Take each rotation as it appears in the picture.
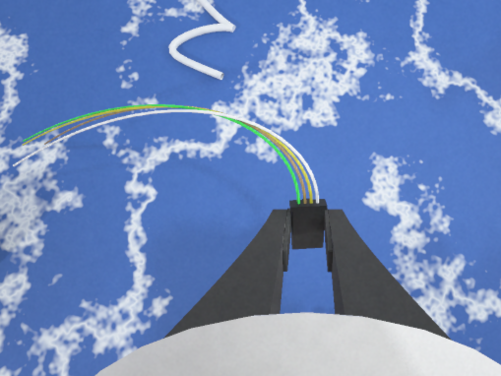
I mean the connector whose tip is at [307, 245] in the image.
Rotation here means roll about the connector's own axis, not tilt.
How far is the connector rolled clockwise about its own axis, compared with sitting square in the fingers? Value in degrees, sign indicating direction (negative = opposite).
-7
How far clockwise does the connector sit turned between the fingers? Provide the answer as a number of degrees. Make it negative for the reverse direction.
-7
